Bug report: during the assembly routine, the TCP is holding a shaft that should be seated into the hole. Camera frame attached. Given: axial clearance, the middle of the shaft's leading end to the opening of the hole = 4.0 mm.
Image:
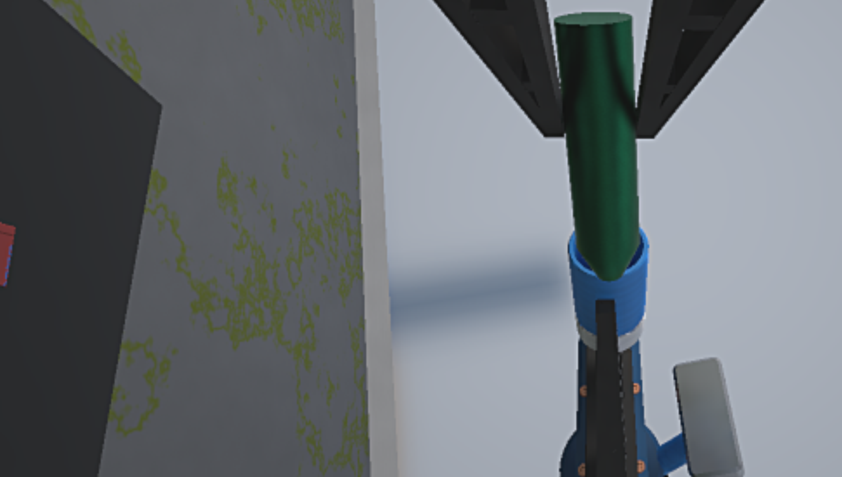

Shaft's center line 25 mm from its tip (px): (604, 181)

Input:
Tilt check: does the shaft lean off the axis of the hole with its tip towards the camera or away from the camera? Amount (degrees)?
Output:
19° towards

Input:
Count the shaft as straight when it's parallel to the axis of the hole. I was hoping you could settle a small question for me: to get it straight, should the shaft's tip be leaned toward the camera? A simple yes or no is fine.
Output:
No
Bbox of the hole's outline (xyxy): [573, 218, 643, 274]

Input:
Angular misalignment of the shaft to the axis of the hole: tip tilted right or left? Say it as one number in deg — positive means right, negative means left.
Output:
2

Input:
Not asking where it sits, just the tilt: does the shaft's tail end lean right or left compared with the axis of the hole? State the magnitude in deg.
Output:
2° left
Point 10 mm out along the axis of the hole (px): (607, 220)
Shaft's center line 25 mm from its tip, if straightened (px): (608, 204)

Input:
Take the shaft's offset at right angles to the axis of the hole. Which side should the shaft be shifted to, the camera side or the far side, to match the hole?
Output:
The far side, 12.0 mm.

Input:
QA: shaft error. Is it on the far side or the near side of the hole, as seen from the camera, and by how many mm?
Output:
Near side, 12.0 mm
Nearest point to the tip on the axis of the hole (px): (608, 235)
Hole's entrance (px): (608, 245)
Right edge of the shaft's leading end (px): (623, 272)
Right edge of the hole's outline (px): (643, 243)
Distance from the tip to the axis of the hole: 12.0 mm
